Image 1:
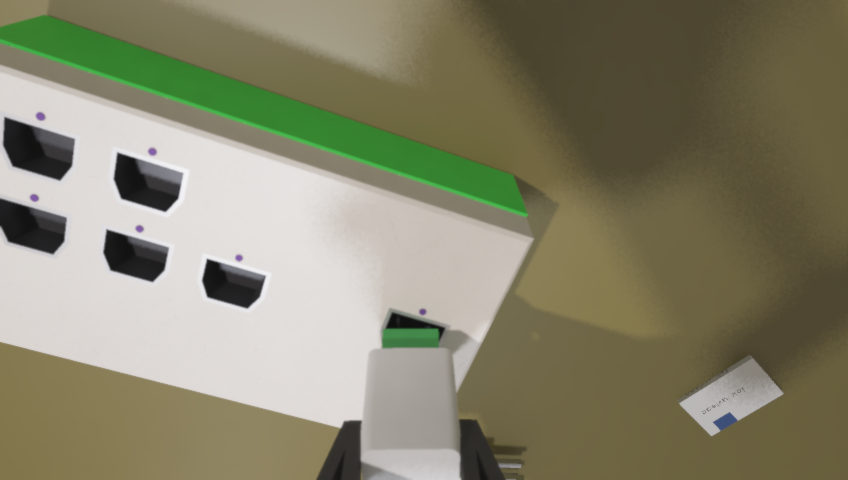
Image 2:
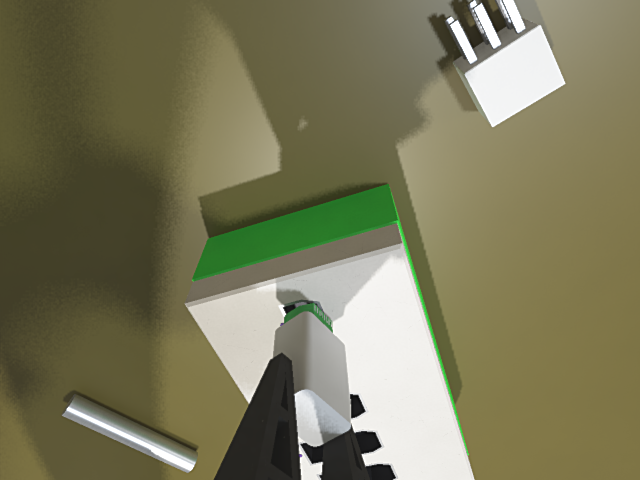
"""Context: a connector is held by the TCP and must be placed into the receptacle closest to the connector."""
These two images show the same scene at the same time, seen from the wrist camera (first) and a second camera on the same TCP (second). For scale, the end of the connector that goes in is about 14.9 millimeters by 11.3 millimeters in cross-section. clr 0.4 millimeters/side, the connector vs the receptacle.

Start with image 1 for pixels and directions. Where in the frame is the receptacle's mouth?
x=411, y=336
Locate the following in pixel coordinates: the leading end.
x=410, y=344
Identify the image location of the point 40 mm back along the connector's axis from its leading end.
x=410, y=464
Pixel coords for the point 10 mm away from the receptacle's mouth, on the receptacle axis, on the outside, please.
x=411, y=359
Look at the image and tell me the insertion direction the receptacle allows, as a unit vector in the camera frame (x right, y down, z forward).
[-0.01, -0.47, 0.88]
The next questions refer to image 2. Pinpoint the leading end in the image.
x=310, y=319
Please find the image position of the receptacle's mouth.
x=306, y=318
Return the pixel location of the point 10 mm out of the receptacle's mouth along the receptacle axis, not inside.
x=305, y=338
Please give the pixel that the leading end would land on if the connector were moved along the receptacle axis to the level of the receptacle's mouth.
x=310, y=317
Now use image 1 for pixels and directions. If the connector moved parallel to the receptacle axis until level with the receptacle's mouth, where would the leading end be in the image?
x=410, y=341
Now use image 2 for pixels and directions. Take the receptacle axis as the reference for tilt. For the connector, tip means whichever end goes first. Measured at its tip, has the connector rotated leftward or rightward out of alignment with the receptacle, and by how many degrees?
Leftward, 2°
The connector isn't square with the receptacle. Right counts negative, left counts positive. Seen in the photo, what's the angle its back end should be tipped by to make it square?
2°
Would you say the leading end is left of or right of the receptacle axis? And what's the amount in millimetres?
Right, 2 mm
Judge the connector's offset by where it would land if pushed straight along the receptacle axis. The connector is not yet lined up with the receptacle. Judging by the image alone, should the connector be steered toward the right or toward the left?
Toward the left
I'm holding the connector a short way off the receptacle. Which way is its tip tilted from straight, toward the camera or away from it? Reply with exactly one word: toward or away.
away
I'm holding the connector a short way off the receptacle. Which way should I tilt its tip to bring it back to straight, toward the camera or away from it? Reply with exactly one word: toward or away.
toward
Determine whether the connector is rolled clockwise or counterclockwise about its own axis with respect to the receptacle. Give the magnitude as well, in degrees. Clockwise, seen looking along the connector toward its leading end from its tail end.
Counterclockwise, 19 deg
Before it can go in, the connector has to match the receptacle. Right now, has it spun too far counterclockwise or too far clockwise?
counterclockwise
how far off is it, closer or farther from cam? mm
closer, 1 mm
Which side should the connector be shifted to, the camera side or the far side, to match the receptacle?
The far side, 1 mm.
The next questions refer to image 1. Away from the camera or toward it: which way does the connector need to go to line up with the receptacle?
toward
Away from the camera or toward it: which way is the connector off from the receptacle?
away
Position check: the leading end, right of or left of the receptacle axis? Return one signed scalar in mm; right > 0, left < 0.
0
